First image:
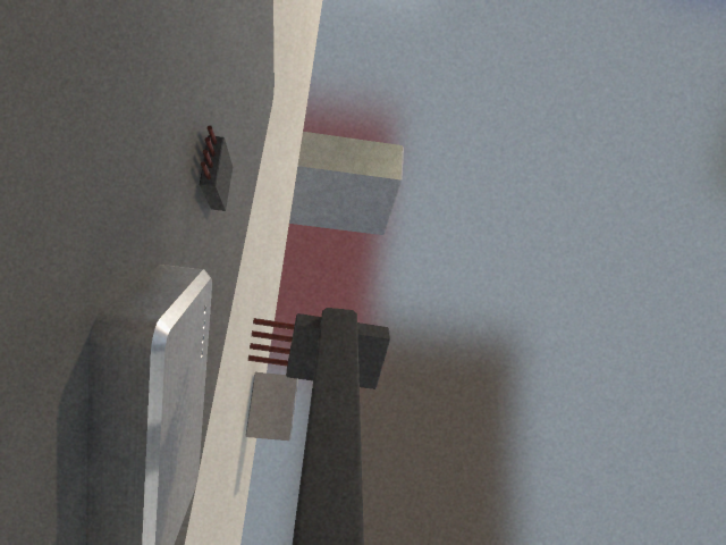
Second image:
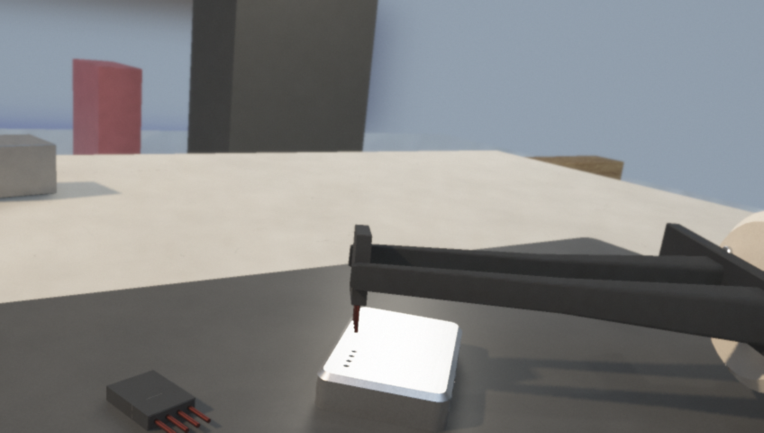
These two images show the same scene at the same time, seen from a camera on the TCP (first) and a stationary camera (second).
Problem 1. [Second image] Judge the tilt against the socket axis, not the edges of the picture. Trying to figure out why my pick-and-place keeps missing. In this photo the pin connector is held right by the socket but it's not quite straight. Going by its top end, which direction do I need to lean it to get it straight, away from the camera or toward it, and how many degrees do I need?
Toward the camera, 3.6°
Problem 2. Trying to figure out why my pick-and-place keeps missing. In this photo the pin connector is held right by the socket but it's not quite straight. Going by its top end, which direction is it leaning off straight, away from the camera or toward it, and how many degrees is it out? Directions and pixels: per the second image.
Away from the camera, 3.6°
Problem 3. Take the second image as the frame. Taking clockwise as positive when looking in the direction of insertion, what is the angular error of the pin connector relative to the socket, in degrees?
-14.9°
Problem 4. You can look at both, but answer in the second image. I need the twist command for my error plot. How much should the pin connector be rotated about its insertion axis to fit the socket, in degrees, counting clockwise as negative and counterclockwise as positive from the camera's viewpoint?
-14.9°
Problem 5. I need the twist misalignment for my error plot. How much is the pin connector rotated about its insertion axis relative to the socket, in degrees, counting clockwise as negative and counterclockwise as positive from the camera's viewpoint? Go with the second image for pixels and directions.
14.9°
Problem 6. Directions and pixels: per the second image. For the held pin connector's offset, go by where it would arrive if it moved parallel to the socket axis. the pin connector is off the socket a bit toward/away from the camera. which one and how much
away, 1 mm
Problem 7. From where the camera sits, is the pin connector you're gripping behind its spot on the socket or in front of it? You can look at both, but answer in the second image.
Behind
